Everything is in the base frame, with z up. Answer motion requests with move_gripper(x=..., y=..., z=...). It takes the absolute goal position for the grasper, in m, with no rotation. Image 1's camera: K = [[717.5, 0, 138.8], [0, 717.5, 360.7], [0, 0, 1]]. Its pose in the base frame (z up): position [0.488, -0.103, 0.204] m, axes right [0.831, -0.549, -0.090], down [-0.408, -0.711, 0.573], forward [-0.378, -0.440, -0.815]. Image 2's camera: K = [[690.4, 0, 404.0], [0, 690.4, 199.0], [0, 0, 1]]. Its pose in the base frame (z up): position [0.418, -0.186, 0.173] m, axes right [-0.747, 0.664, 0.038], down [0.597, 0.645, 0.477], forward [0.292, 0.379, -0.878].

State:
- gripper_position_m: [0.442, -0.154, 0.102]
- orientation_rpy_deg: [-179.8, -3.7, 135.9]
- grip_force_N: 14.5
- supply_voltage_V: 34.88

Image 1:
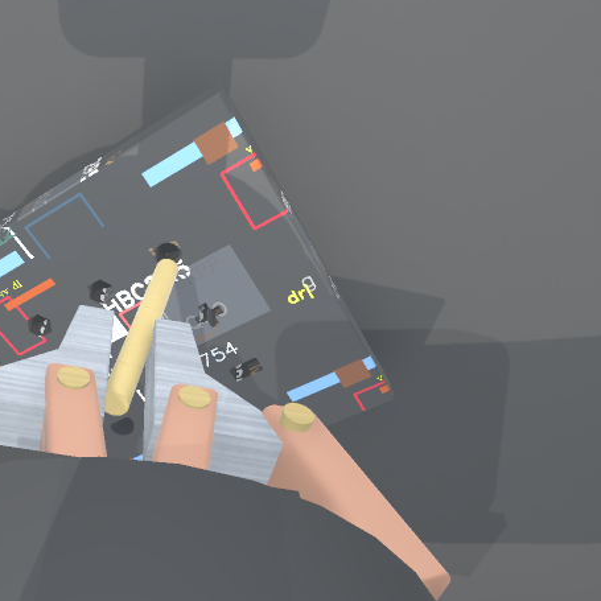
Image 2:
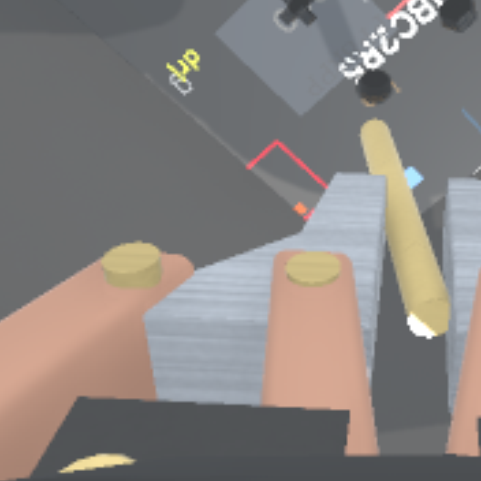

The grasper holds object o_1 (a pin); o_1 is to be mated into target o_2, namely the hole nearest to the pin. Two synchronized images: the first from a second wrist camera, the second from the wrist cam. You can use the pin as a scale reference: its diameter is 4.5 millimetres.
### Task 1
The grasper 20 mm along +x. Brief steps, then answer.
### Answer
Now at [0.442, -0.154, 0.102]
Move by [0.020, 0.000, 0.000]
x: 0.442 + 0.020 = 0.462
y: -0.154 + 0.000 = -0.154
z: 0.102 + 0.000 = 0.102
So: move_gripper(x=0.462, y=-0.154, z=0.102)
